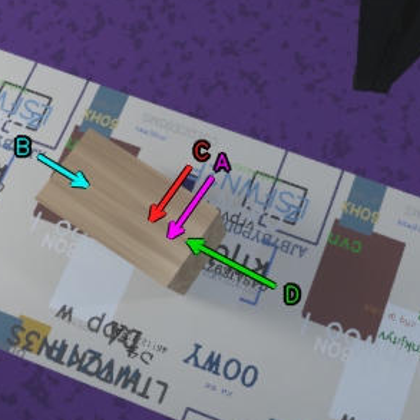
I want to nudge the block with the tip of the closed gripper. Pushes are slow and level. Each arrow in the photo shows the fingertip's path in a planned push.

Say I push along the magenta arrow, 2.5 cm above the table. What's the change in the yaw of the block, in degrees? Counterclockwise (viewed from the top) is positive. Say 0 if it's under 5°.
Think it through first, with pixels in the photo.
The push goes from (211, 178) to (170, 236).
In the photo, it goes mostly down.
The center of mass is at (140, 218).
The push's line passes right of the center of mass.
Pushing down, right of the center of mass, turns it clockwise.
Answer: -26
